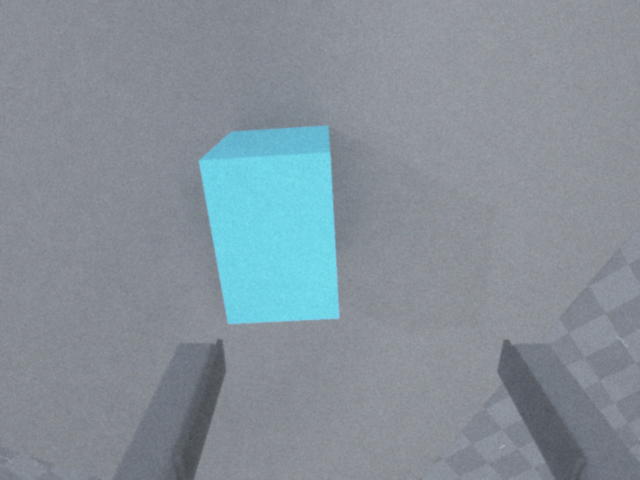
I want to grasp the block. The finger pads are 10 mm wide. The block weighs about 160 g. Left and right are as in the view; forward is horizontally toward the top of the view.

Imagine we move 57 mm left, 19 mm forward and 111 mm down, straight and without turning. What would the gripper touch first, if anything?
The block

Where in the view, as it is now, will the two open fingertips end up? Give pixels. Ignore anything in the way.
[149, 170] and [297, 170]

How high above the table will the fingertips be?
7 mm

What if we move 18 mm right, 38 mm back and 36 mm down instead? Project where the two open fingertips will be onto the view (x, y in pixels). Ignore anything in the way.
[302, 375] and [493, 376]

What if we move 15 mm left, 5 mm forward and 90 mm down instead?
[232, 213] and [391, 213]

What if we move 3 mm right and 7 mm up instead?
[230, 374] and [523, 375]
